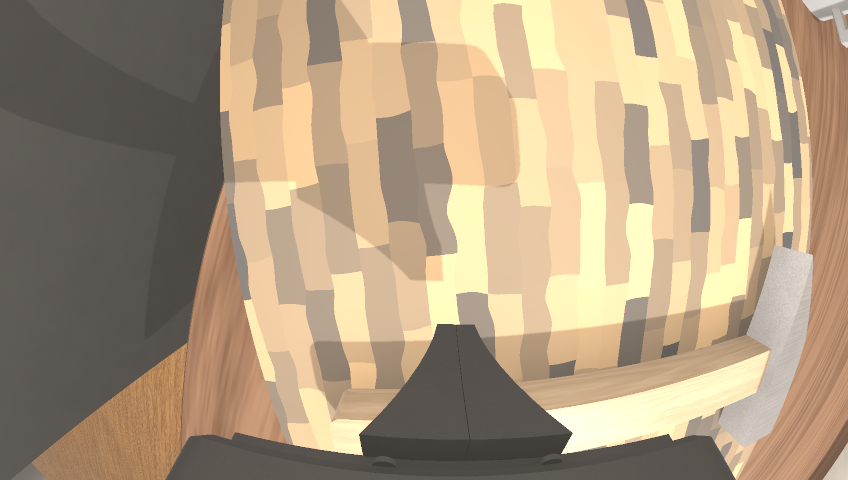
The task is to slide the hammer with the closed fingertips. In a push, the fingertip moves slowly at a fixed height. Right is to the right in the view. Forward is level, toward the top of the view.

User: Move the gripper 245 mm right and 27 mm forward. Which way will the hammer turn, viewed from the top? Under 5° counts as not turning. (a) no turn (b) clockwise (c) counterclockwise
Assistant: b

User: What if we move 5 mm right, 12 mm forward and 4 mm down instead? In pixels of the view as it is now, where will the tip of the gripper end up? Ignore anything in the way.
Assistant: (468, 300)

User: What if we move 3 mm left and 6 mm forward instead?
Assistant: (447, 321)

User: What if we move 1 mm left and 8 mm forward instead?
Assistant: (452, 314)
